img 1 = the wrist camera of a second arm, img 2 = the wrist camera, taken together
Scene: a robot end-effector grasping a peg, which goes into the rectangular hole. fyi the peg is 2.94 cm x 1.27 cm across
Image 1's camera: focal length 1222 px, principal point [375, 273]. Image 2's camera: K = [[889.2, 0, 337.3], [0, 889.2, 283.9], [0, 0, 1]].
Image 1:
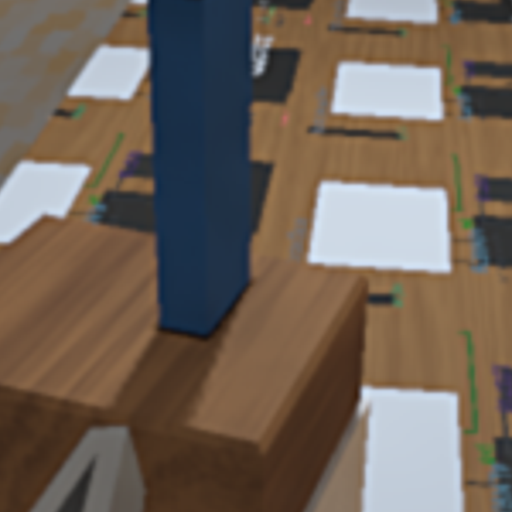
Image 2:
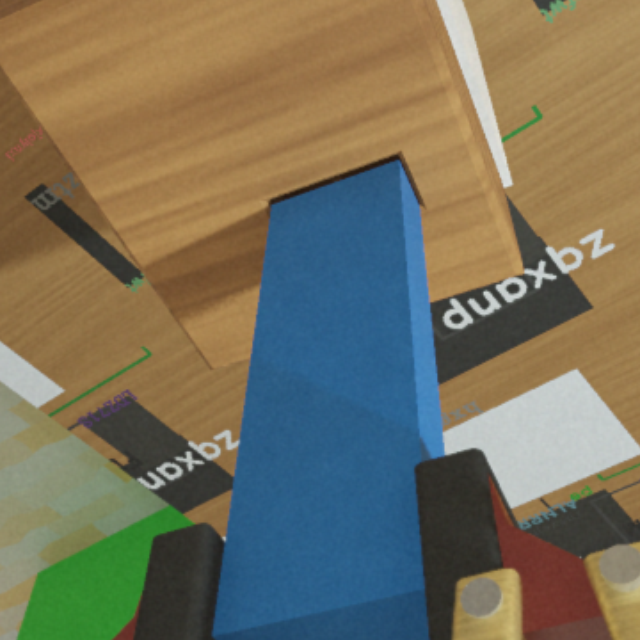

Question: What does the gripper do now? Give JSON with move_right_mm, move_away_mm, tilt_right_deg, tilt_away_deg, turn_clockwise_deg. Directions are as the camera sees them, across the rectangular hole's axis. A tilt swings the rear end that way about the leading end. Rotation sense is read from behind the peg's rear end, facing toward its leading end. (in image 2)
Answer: {"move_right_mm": -0.4, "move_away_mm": 0.0, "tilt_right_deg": 0, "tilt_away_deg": 0, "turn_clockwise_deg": 0}
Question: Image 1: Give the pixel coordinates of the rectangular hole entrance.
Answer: [205, 303]
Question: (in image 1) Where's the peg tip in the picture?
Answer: [206, 301]
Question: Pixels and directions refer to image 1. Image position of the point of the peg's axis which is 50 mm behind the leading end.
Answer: [203, 116]
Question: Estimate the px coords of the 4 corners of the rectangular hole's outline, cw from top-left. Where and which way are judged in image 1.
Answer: [203, 270], [252, 280], [207, 338], [154, 327]
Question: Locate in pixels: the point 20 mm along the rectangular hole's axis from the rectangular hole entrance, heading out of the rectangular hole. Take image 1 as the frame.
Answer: [204, 232]
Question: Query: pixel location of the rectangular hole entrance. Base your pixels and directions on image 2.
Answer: [343, 205]
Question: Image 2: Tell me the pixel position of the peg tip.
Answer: [345, 206]
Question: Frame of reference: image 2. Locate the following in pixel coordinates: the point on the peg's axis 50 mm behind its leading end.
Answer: [342, 365]
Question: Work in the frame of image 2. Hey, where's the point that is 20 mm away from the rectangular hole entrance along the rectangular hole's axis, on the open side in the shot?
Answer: [342, 261]
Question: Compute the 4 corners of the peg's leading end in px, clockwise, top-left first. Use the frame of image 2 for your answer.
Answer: [271, 205], [399, 159], [419, 207], [296, 249]
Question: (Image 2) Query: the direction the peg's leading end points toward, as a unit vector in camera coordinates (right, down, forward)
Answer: [0.02, -0.62, 0.79]
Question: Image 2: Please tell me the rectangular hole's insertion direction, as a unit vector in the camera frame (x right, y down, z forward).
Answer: [0.01, -0.62, 0.78]
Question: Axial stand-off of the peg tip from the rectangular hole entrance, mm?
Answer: 0 mm
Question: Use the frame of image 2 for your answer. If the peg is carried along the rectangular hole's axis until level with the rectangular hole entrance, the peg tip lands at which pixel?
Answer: [345, 205]
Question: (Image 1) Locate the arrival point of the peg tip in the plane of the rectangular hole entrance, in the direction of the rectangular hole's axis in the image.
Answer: [206, 302]
